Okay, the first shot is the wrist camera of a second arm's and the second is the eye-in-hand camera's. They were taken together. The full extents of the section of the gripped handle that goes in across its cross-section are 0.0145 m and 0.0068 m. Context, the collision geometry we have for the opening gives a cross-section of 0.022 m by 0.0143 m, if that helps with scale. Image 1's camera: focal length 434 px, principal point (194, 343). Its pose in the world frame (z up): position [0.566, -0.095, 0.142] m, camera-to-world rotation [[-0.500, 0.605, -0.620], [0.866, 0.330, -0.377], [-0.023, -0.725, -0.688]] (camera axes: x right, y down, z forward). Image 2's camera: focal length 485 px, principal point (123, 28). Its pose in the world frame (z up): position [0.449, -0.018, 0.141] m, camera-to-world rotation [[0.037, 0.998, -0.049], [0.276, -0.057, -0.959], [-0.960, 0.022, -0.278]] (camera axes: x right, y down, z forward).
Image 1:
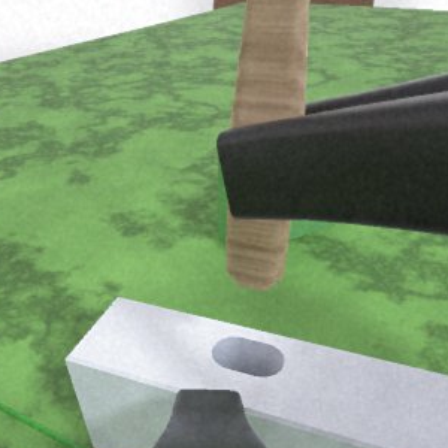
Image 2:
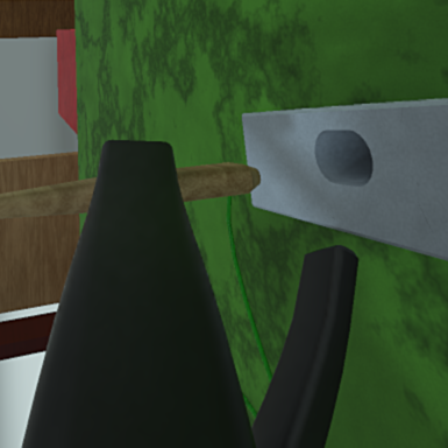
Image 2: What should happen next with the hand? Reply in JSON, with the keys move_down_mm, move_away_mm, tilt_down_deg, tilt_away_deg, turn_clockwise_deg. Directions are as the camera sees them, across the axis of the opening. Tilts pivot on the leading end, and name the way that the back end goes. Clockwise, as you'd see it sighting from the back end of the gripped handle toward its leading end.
{"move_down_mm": -1.9, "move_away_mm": 0.0, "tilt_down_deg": 0, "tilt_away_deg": 0, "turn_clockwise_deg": 0}

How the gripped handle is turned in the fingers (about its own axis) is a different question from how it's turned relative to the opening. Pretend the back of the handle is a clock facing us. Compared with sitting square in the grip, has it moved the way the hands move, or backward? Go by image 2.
It has moved backward, 21°.

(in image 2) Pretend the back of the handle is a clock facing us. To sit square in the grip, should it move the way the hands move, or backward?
It should move the way the hands move, 21°.

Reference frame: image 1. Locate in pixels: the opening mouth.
(247, 355)

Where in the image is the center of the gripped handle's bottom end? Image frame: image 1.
(253, 284)

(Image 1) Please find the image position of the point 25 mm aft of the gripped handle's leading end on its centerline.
(261, 187)

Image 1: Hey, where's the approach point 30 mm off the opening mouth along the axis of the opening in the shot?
(255, 271)

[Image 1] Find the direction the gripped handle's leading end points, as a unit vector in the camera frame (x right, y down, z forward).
[0.02, 0.72, 0.69]

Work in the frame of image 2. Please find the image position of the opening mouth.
(341, 157)

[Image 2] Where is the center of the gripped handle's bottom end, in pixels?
(251, 175)

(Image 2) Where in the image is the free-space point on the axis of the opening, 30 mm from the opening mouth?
(241, 168)

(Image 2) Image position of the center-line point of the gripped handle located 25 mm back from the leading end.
(157, 187)

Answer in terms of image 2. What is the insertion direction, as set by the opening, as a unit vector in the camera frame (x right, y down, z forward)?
[0.96, -0.02, 0.28]

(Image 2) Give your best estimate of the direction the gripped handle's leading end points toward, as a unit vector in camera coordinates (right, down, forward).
[0.96, -0.02, 0.28]

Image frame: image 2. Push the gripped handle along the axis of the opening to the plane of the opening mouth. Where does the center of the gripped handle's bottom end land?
(343, 164)

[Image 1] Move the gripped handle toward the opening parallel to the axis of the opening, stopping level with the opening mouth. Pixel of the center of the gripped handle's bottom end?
(246, 360)
